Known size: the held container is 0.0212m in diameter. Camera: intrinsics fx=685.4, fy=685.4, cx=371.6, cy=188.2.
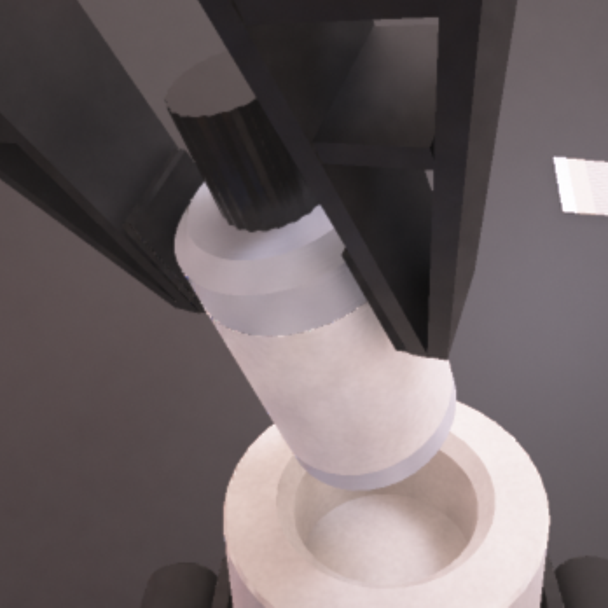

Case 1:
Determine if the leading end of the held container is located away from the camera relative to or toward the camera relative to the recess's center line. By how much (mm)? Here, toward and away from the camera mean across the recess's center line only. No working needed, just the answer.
2.1 mm away
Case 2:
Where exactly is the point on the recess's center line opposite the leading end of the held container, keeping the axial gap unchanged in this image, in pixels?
(384, 426)
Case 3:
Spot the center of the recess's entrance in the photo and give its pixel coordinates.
(385, 489)
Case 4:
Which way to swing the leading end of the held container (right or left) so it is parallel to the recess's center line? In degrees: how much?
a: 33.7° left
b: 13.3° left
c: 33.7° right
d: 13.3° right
b
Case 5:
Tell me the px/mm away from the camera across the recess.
6.2
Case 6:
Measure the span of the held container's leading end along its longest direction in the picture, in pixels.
141
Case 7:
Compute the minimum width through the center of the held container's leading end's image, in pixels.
118
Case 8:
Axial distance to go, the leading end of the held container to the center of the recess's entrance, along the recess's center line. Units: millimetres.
9.9 mm
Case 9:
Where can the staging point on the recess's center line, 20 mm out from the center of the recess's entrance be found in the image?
(384, 356)
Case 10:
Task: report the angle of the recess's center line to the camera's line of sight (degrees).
44.1
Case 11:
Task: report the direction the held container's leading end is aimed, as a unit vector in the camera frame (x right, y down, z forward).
[0.24, 0.75, 0.61]
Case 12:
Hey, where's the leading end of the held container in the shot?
(373, 414)
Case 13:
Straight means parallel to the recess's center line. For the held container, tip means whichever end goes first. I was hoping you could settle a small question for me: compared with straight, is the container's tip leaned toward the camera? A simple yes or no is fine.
No
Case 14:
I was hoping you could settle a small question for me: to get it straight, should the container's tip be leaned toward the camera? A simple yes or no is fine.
Yes
